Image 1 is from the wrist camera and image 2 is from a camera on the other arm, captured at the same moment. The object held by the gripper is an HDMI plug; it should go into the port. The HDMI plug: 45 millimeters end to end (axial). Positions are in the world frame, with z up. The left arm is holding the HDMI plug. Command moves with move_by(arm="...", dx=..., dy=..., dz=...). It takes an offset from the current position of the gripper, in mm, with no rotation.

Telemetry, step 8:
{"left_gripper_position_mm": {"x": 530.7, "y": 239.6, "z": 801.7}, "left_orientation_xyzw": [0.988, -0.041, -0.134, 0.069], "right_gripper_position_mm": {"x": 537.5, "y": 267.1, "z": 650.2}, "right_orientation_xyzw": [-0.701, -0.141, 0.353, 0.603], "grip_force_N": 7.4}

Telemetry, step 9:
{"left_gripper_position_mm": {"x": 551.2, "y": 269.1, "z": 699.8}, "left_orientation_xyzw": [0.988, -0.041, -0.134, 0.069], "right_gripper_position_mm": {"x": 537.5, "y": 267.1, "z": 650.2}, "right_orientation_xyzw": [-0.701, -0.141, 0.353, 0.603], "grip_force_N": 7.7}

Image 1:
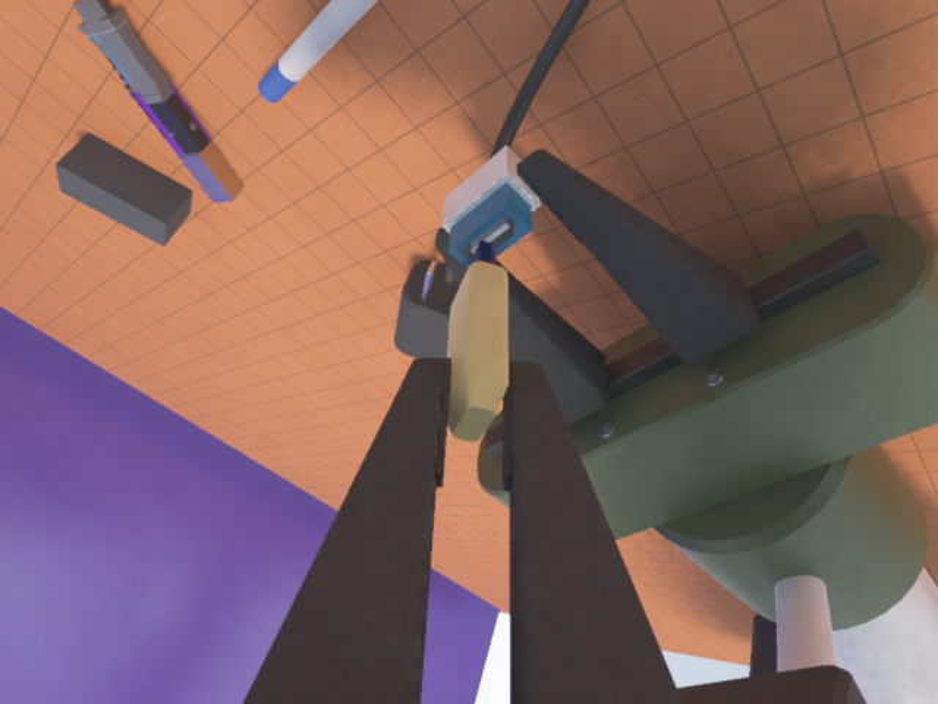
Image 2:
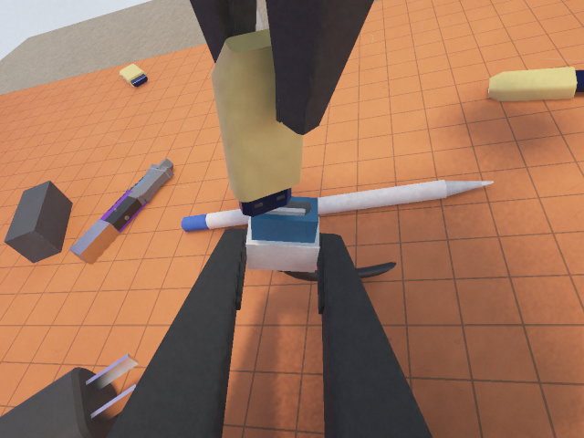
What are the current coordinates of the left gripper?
{"x": 551.2, "y": 269.1, "z": 699.8}

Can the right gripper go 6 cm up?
move_by(arm="right", dx=0.0, dy=0.0, dz=60.0)
